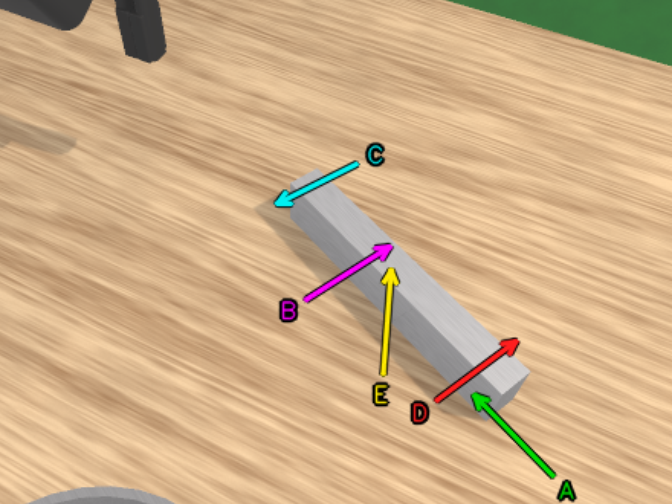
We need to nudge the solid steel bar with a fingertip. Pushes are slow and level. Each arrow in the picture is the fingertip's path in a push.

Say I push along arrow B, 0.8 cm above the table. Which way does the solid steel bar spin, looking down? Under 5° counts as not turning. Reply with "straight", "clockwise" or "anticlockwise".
clockwise
